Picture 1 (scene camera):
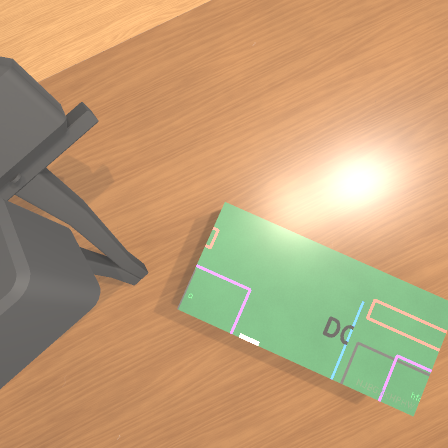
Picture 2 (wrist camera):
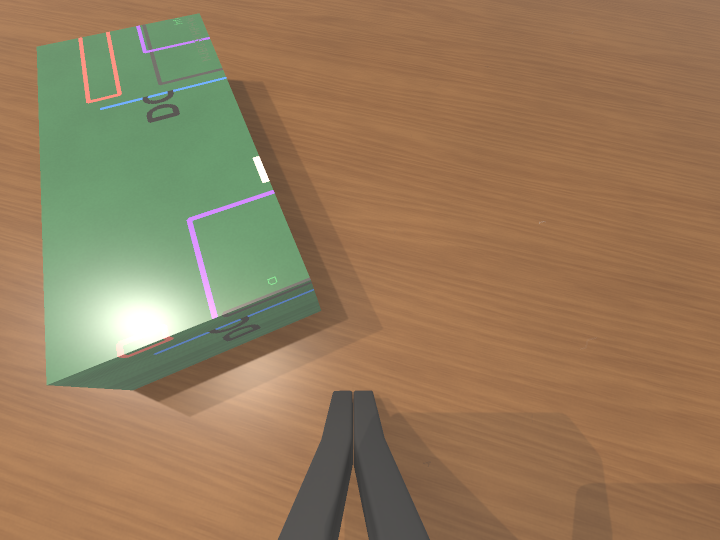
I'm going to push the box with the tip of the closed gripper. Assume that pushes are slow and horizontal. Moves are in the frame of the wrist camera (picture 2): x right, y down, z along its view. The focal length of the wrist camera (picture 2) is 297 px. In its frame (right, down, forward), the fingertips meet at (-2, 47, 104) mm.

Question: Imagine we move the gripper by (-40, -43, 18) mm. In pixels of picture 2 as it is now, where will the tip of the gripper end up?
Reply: (256, 279)

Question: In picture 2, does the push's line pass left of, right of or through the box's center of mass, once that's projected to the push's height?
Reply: Through it

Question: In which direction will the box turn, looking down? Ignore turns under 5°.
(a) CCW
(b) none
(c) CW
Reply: b
